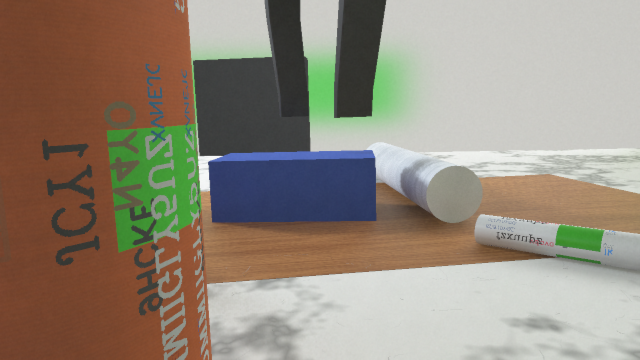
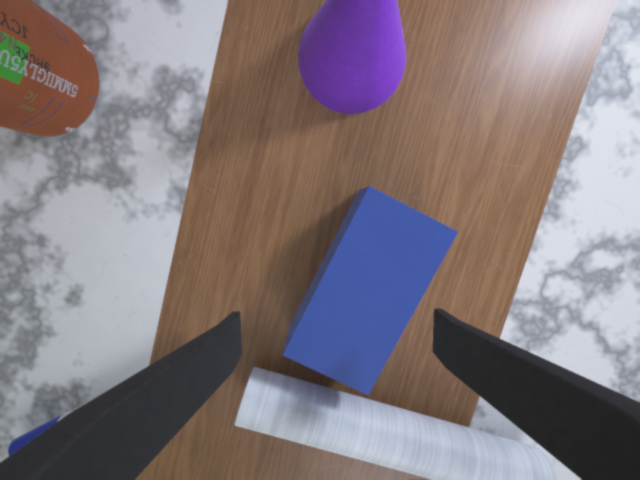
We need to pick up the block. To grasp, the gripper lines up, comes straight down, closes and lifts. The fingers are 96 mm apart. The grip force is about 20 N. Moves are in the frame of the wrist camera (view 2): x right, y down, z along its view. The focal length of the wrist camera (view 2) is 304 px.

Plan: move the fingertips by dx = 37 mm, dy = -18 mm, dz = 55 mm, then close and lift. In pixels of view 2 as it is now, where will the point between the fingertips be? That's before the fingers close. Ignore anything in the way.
[387, 281]

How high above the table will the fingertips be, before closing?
13 mm

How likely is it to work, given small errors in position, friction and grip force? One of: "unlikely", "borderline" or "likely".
unlikely

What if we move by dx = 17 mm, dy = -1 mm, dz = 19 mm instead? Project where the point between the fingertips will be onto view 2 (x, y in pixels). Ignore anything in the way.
[366, 319]
